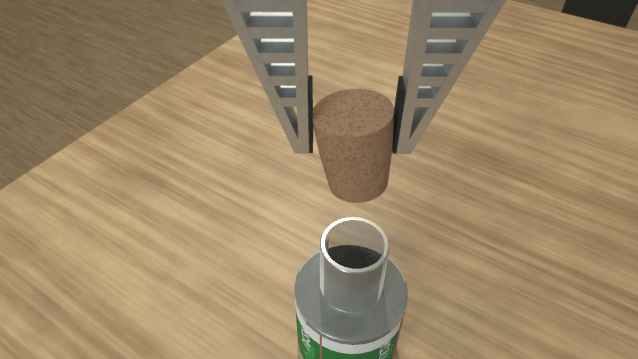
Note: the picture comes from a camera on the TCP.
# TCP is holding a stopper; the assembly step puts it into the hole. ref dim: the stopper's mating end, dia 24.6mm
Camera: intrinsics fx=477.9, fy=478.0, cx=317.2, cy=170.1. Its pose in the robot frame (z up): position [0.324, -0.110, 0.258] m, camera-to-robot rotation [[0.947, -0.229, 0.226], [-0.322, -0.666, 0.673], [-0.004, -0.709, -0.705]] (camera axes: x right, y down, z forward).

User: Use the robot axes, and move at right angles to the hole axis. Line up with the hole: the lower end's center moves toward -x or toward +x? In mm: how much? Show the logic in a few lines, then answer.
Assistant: Move to the right ≈ 0.6 mm, along [0.90, -0.43, 0.00]
Move away from the viewer ≈ 4.3 mm, along [0.43, 0.90, 0.00]
x: 0.6 × 0.9 + 4.3 × 0.43 = 2.4 mm
Final answer: +x, 2.4 mm
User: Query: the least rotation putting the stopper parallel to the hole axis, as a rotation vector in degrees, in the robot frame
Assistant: [5, 5, 0]
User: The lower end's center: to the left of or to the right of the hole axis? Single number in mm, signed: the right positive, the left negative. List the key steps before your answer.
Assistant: Lower end at (358, 181), hole at (354, 243)
Gap along the axis ≈ 42.3 mm
Pushed straight in, it lands at (352, 251)
Its miss has a component of 1.4 px to the left
Scale that way ≈ 2.38 px/mm
Offset = 1.4 / 2.38 = 0.6 mm
Final answer: -0.6
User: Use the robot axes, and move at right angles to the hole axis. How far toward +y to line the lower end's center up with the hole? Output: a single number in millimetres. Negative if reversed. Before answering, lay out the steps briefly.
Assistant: Move to the right ≈ 0.6 mm, along [0.90, -0.43, 0.00]
Move away from the viewer ≈ 4.3 mm, along [0.43, 0.90, 0.00]
y: 0.6 × -0.43 + 4.3 × 0.9 = 3.6 mm
Final answer: 3.6
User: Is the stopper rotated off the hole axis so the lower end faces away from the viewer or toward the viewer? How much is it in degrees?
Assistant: Toward, 2 degrees
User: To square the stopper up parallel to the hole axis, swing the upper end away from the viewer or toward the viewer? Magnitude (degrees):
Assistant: Toward, 2 degrees
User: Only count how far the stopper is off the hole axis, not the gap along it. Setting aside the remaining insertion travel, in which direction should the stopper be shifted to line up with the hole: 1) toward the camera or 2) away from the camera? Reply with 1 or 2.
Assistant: 2
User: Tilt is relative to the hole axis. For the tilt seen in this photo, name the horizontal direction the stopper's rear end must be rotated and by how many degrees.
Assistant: Right, 7°
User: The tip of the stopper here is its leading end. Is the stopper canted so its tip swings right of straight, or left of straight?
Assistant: Right
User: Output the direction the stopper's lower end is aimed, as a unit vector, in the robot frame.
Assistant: [0.09, -0.08, -0.99]
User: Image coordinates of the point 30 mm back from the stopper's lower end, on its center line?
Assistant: (352, 112)
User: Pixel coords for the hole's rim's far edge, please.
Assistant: (356, 220)
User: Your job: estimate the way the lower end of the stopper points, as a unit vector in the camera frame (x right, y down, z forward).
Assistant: [0.12, 0.74, 0.66]
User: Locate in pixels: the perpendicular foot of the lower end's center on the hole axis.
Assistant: (360, 173)
